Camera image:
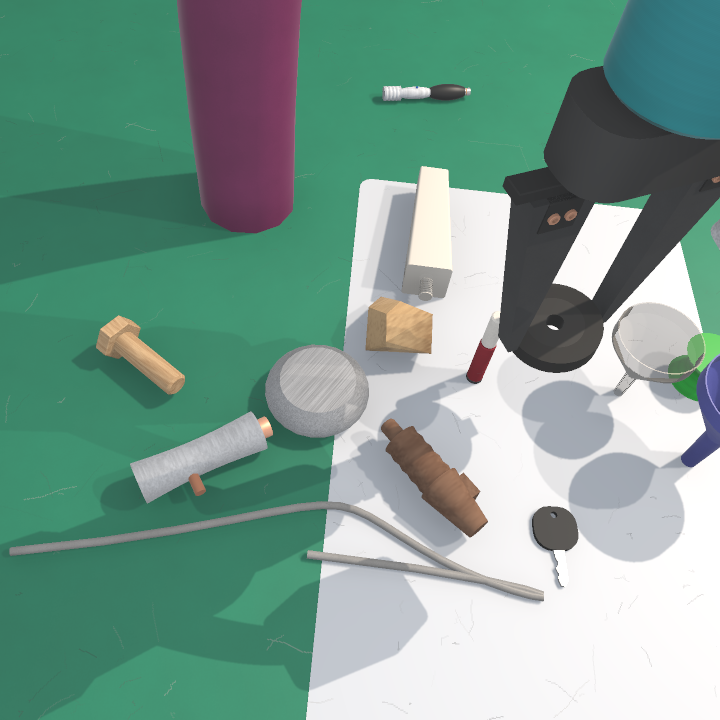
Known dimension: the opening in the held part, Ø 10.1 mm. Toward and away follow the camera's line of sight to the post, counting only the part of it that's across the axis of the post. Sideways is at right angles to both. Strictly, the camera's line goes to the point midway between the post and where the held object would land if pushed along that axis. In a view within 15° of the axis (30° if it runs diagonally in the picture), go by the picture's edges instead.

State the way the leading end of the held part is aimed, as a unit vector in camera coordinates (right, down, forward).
[0.04, 0.49, 0.87]
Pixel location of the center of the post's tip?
(499, 316)
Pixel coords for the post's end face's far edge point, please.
(501, 312)
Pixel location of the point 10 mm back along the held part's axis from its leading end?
(554, 323)
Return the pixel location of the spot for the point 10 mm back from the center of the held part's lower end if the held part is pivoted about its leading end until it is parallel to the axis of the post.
(556, 322)
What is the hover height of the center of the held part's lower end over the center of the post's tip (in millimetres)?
10.0
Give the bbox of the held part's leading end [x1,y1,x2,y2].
[504, 294, 598, 373]
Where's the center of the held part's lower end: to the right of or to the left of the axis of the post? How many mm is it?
30.2 mm right
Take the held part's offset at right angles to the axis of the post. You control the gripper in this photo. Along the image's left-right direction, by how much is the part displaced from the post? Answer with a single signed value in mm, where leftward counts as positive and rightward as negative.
-30.2 mm
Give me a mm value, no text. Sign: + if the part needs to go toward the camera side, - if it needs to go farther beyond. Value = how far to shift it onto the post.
-3.9
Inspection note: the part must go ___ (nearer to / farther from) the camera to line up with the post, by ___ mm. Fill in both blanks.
Farther from, 3.9 mm
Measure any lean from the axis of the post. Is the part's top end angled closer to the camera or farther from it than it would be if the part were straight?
It's angled closer to the camera.
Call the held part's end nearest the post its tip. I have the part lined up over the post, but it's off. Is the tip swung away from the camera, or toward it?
Away from the camera.
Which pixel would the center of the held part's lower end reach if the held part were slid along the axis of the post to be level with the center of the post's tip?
(545, 342)
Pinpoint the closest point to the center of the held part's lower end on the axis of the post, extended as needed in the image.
(504, 306)
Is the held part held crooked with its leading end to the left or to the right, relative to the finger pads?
right
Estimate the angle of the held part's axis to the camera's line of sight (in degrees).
34
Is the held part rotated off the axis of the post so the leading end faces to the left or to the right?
right
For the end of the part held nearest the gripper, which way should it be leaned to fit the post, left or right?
right
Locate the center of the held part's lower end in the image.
(550, 332)
